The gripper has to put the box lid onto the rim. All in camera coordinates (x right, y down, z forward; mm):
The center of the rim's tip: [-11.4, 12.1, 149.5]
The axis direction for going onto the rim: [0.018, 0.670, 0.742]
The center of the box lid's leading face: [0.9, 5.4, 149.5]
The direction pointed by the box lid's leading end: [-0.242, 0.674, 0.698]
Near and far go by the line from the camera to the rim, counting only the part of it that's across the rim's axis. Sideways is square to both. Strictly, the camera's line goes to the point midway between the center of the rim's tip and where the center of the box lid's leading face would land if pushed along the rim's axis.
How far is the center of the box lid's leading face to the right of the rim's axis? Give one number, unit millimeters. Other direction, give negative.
12.7

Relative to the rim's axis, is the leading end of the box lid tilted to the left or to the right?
left

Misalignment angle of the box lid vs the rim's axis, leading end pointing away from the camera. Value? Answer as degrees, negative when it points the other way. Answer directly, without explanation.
-0.7

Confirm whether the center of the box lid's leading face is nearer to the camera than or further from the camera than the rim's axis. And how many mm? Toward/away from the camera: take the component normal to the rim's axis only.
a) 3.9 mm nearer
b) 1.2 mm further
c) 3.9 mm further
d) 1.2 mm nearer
c
